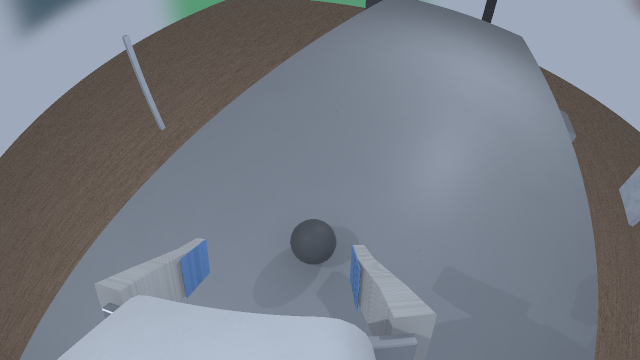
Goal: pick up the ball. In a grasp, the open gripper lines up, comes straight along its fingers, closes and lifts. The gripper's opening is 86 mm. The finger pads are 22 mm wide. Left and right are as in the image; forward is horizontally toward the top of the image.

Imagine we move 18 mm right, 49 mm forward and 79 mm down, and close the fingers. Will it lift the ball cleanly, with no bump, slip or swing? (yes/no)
yes

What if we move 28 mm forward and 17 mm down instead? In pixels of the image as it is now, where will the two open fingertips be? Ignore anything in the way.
(224, 229) and (345, 233)

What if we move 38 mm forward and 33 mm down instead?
(232, 228) and (343, 231)

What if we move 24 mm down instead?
(220, 269) and (346, 275)

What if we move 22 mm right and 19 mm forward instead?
(245, 231) and (383, 234)
